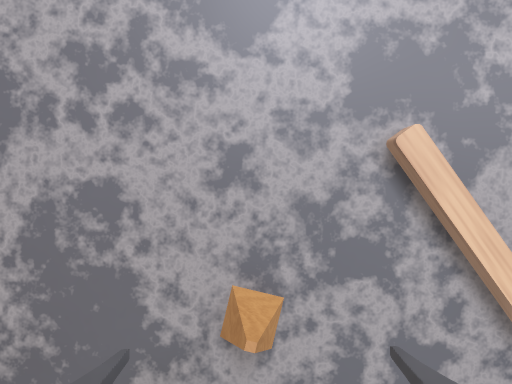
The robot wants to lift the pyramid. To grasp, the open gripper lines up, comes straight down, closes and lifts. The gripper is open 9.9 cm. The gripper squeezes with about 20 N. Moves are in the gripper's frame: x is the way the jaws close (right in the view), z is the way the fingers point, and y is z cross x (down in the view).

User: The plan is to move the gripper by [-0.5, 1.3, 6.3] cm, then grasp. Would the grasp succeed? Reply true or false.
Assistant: false
